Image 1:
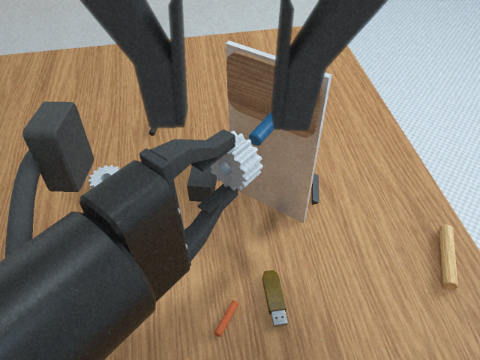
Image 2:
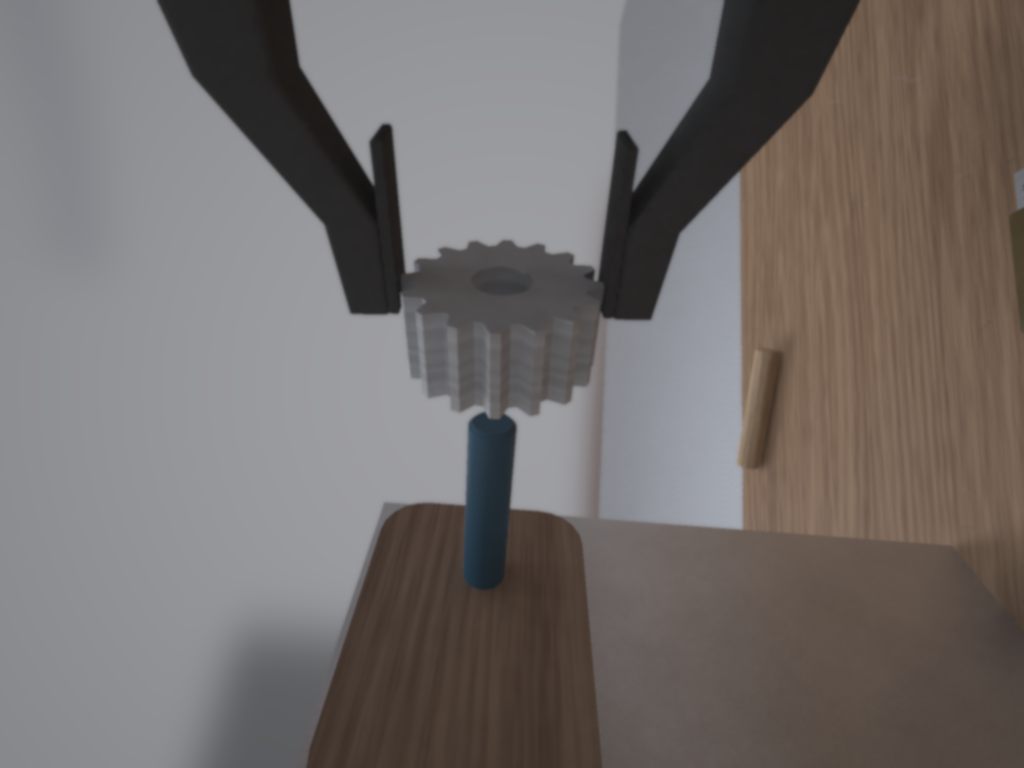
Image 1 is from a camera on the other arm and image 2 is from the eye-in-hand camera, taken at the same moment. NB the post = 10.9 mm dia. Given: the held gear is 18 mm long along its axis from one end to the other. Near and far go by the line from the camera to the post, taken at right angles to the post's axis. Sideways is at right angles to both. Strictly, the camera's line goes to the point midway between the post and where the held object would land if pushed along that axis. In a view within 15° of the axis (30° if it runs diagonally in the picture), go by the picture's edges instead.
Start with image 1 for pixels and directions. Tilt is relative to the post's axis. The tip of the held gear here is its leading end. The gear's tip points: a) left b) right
b

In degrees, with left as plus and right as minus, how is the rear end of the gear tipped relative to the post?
+6.6°

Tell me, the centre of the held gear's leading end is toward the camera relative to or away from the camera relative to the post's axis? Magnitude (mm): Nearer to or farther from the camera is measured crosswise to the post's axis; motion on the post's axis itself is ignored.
Away, 1.0 mm

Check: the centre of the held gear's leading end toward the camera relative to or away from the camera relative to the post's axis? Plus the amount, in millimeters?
Away, 1.0 mm
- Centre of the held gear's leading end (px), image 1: (241, 154)
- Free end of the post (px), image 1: (254, 140)
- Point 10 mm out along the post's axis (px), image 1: (246, 148)
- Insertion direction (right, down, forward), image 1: [0.55, -0.63, 0.55]
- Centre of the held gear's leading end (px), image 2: (500, 359)
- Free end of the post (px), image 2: (492, 421)
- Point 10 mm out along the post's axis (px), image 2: (495, 382)
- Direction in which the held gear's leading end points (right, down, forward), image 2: [-0.03, 0.80, 0.60]
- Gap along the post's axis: 16.0 mm
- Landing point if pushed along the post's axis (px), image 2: (496, 423)
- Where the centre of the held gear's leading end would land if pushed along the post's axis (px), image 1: (253, 141)
